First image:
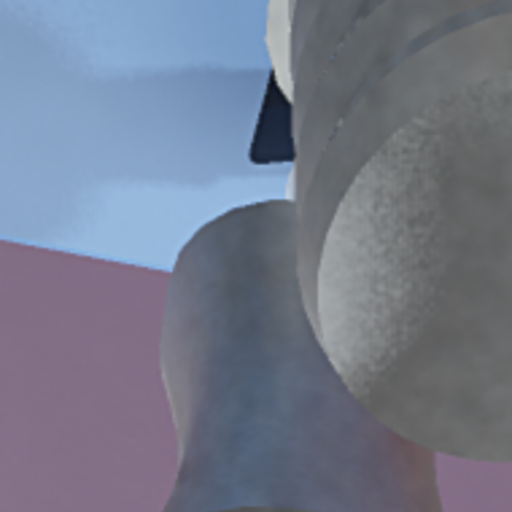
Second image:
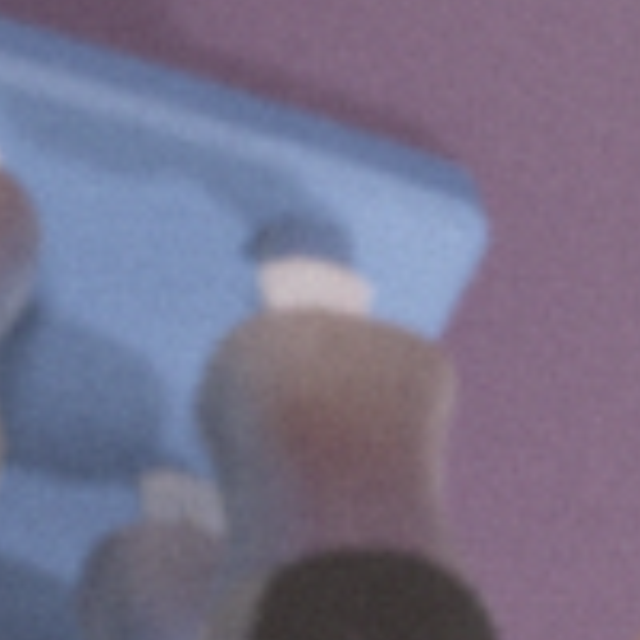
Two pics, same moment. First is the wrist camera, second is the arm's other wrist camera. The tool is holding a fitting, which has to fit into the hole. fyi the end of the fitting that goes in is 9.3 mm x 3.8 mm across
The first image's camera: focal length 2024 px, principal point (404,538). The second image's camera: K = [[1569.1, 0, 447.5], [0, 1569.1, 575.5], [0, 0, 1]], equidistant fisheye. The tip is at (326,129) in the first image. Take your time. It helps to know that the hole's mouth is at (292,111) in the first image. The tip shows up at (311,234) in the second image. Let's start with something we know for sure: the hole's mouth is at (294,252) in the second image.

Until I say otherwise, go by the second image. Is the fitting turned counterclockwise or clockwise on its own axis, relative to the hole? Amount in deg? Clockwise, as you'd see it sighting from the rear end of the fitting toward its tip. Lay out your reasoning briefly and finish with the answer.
Across its tip, its midline runs from (267,225) to (354,244)
Matched to the hole, that would run from (268,222) to (352,247)
So it's rolled about 5° counterclockwise
Answer: Counterclockwise, 5°

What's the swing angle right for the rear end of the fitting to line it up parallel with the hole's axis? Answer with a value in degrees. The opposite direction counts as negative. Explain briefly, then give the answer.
Tip at (311,234)
30 mm back along its center line: (327,457)
If it were straight, that would be at (319,437)
The difference has a component of 7.3 px right
At about 12.43 px/mm, that's 7.3 / 12.43 = 0.6 mm
Its rear end leans asin(0.6 / 30) = 1° that way, so its tip points left
Answer: -1

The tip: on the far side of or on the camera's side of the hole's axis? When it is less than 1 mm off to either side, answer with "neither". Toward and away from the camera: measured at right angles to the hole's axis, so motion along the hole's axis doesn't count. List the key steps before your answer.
The second image: tip at (311,234), hole at (294,252)
The first image: tip at (326,129), hole at (292,111)
Let g be the gap along the axis, d the offset away from the second image's camera, and s the offset to the right in the second image
s ≈ 1.6 mm
In the second image it looks -1.6 mm out along the axis: 0.55 g + 0.84 d - 0.01 s = -1.6
In the first image it looks 2.4 mm across the axis (right is positive): -0.99 d + 0.13 s = 2.4
Solving: g = 0.5 mm, d = -2.2 mm
Answer: Camera's side

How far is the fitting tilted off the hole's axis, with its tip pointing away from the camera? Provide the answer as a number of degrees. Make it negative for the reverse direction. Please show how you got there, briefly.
If it were straight, the fitting would be seen about 33° from end-on
It's seen about 37° from end-on
Its rear end leans 37 - 33 = 4° away from the camera, so its tip points towards the camera
Answer: -4

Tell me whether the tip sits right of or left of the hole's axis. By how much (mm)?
Right, 1.6 mm

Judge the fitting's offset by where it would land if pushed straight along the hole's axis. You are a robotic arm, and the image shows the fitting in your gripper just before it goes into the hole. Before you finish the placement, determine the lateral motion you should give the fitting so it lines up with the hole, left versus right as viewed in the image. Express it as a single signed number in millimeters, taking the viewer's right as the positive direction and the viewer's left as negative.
-1.6 mm
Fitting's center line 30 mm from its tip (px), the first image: (309,404)
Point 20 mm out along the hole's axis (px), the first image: (298,277)
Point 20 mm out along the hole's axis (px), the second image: (298,380)
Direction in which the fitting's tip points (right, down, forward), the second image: [-0.11, -0.76, 0.65]
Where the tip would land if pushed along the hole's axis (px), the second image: (311,232)
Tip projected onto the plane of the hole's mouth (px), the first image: (325,126)
